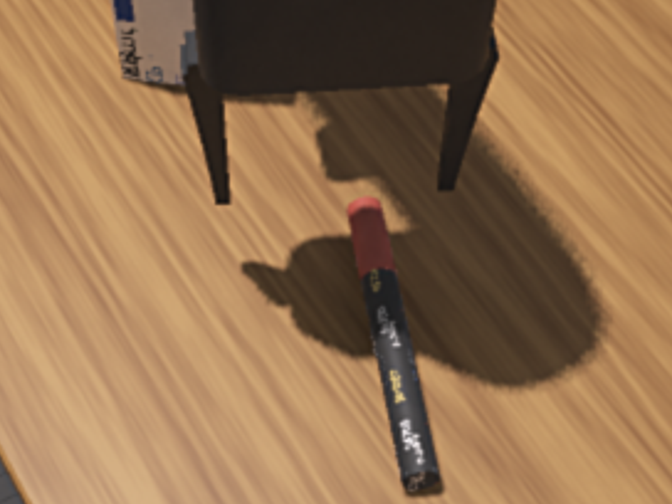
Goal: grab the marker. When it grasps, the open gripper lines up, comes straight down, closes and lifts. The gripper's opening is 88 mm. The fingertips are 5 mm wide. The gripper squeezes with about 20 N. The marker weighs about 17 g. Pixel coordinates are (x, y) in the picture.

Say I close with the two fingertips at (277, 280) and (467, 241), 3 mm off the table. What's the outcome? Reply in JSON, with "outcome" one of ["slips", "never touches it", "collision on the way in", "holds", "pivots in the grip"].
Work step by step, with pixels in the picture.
Way in: clear.
The fingers overlap it by 13 mm from their tips.
Width at the pads: 16 mm
Once gripped, the pads press on it about 5° from head-on.
Weight: about 17 g
Center of mass: (390, 335), 44 mm horizontally from the middle of where it's gripped
The pads can hold that.
Answer: {"outcome": "holds"}
